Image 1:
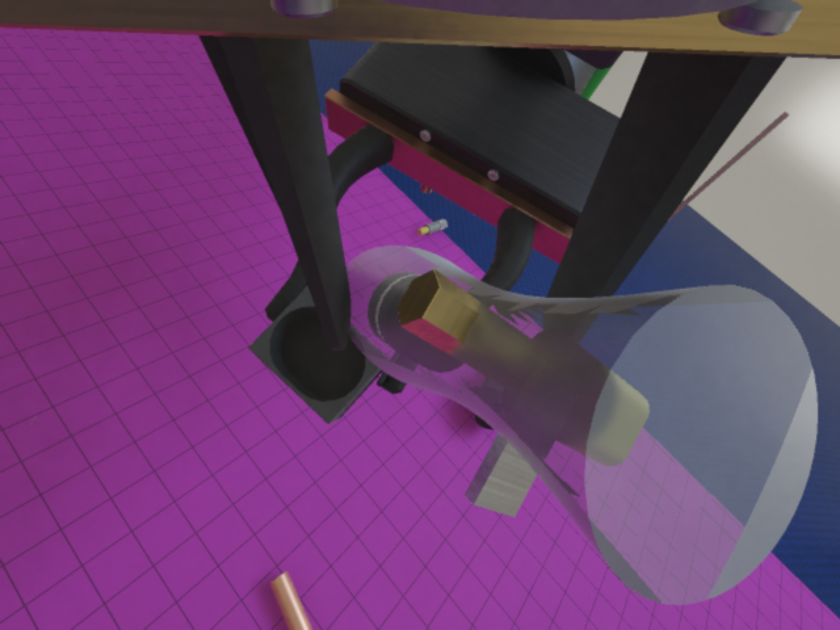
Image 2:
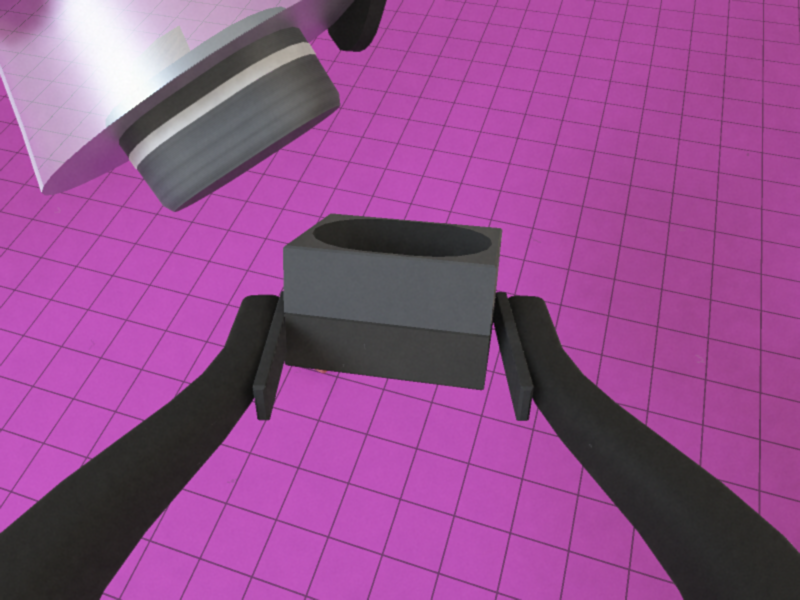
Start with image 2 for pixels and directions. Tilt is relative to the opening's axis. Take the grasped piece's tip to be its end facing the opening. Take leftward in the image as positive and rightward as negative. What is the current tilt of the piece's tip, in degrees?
-34°
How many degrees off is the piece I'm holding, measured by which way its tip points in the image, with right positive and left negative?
34°
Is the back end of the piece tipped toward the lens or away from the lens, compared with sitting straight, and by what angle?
Away from the lens, 7°
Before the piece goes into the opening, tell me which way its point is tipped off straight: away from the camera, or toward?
Toward
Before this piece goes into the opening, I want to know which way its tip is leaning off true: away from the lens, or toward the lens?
Toward the lens
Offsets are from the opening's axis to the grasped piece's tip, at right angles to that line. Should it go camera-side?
No.
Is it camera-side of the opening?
Yes.
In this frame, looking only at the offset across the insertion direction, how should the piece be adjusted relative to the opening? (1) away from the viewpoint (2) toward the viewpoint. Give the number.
1
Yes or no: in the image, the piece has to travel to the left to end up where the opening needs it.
No
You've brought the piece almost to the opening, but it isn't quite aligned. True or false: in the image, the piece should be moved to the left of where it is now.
False
